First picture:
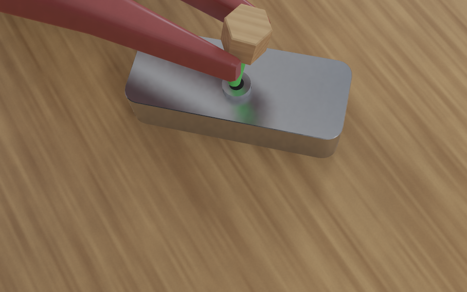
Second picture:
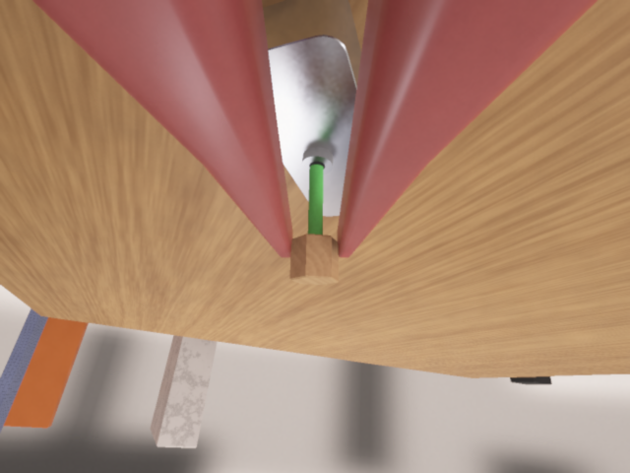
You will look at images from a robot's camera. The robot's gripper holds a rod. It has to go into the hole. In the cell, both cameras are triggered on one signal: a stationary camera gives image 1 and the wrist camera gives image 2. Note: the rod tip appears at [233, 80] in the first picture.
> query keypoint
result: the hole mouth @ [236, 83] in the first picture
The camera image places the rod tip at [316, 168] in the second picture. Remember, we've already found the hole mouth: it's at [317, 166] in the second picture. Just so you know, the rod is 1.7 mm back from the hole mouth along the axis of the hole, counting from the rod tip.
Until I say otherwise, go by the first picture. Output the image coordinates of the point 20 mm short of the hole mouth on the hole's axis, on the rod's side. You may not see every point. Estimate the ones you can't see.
[234, 59]
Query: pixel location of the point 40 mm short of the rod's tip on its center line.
[246, 31]
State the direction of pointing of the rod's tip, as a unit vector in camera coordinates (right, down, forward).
[-0.12, 0.34, 0.93]
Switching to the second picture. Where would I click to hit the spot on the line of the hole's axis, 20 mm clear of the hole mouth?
[313, 209]
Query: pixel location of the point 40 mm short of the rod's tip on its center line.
[314, 267]
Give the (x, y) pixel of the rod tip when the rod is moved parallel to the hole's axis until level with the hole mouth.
[316, 164]
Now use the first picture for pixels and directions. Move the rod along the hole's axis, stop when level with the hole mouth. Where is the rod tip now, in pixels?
[234, 82]
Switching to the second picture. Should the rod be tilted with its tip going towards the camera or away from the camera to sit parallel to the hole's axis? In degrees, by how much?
away, 9°
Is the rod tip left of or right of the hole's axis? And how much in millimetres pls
left, 0.2 mm
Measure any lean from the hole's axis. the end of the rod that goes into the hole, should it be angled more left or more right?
right
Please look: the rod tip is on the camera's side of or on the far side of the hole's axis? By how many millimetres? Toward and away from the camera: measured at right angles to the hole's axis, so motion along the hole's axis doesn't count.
camera's side, 1.0 mm
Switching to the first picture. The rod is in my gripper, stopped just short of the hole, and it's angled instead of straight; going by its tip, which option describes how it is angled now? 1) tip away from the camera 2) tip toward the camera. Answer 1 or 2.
1
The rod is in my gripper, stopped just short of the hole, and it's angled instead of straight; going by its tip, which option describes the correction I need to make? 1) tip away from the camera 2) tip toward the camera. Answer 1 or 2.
2
